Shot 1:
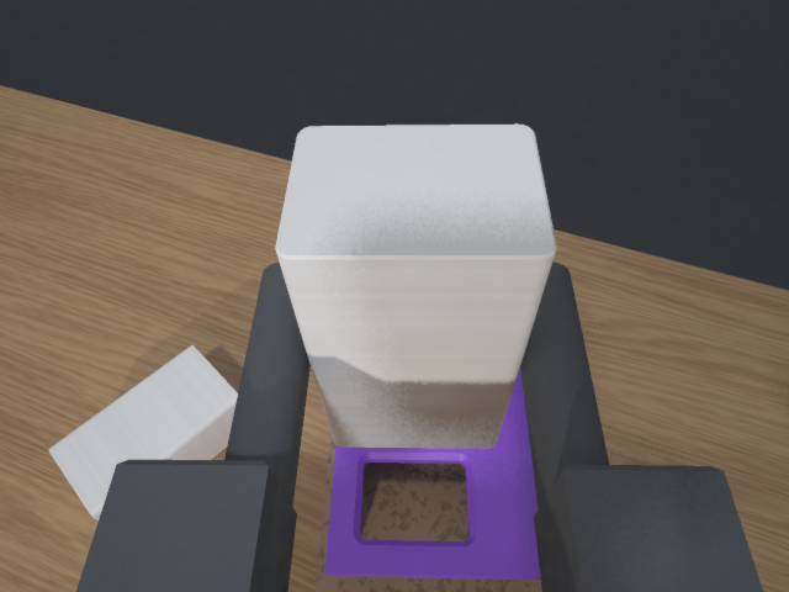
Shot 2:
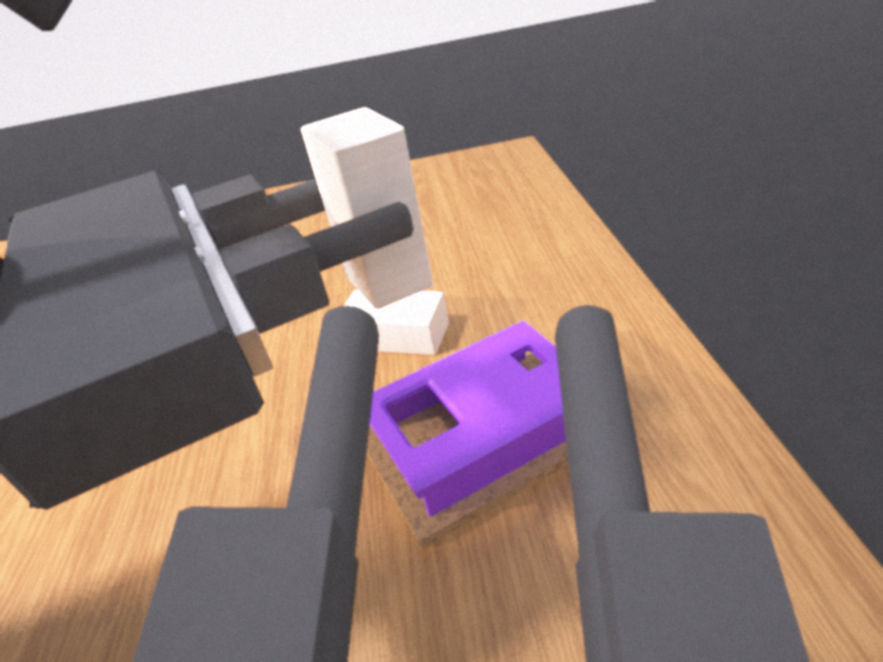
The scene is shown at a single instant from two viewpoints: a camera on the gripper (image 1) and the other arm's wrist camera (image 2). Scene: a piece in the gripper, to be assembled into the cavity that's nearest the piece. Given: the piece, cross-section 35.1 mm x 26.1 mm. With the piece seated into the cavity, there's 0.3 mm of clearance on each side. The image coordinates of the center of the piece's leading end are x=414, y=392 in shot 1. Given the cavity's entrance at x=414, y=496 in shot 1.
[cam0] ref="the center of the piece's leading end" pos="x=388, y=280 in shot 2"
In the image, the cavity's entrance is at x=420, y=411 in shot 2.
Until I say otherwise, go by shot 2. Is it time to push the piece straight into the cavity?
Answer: Yes. It's lined up and straight, so push it straight in.
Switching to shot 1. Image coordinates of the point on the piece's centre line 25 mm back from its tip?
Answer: x=414, y=332
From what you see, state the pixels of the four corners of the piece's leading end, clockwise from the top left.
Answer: x=341, y=342, x=488, y=343, x=498, y=449, x=332, y=447
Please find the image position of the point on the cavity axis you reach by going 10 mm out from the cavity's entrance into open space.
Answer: x=414, y=487
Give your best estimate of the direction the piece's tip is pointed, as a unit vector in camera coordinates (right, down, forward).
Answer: [0.03, 0.59, 0.81]
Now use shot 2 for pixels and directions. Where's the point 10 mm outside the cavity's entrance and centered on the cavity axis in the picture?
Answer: x=417, y=396
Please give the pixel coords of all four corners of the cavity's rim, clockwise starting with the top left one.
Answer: x=382, y=402, x=428, y=380, x=462, y=420, x=412, y=445
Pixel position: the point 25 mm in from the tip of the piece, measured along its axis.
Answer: x=374, y=225
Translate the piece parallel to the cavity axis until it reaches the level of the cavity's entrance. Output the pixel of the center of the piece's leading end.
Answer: x=420, y=411
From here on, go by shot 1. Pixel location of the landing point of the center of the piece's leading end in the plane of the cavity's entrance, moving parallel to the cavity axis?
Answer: x=414, y=496
